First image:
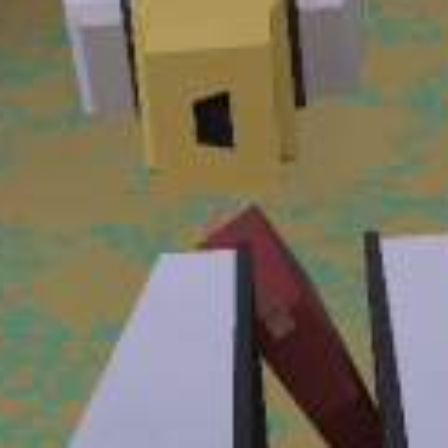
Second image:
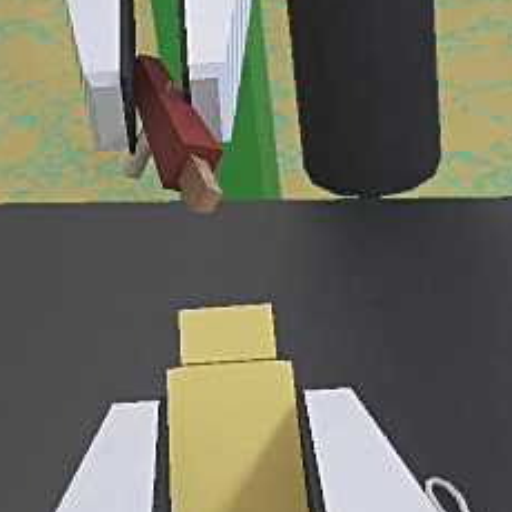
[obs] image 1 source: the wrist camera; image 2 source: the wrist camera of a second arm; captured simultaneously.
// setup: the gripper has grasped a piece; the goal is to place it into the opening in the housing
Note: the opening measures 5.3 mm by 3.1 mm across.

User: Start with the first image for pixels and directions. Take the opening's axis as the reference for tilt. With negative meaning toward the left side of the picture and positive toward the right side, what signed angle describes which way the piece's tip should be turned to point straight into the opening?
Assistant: +15°
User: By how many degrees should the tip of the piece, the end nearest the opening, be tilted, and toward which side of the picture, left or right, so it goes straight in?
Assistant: 15° to the right
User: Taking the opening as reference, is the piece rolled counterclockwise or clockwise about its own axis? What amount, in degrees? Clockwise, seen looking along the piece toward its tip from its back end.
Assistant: 29 deg counterclockwise
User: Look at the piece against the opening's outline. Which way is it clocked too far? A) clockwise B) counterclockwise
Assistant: B
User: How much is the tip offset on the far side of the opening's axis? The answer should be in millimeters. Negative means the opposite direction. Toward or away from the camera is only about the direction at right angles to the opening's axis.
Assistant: -0.3
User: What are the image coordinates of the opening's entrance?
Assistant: (213, 121)
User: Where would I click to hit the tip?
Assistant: (224, 228)
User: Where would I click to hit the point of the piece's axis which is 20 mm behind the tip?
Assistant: (301, 350)
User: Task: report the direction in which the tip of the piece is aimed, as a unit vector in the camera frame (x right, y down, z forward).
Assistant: [-0.22, -0.24, 0.95]
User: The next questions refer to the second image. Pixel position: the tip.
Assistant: (208, 201)
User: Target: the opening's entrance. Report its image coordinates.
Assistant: (228, 343)
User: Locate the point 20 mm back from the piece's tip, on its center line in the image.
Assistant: (165, 113)
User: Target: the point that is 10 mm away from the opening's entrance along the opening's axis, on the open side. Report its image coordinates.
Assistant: (223, 280)
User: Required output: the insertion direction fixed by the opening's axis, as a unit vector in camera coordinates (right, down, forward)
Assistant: [0.00, 0.67, -0.74]
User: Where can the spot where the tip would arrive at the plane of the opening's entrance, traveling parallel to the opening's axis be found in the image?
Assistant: (217, 342)
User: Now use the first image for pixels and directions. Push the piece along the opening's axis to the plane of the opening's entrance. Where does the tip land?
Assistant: (227, 118)
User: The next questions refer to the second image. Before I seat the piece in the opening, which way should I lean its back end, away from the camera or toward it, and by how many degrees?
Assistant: Toward the camera, by 3 degrees.
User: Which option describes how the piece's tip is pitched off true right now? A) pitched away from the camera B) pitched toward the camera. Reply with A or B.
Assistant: B
